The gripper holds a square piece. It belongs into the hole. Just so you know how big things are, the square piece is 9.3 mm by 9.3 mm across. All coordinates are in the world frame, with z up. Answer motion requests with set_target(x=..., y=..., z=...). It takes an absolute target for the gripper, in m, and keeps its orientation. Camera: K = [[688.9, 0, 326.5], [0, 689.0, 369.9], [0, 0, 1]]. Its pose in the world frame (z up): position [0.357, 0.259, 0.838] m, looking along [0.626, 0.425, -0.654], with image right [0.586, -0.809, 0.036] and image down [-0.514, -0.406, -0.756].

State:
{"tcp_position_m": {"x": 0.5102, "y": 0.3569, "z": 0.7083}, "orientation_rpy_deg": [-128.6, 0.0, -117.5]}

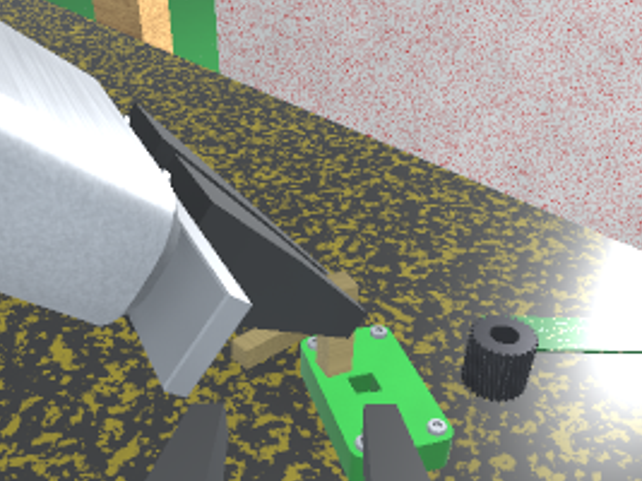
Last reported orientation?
[-128.6, 0.0, -117.5]
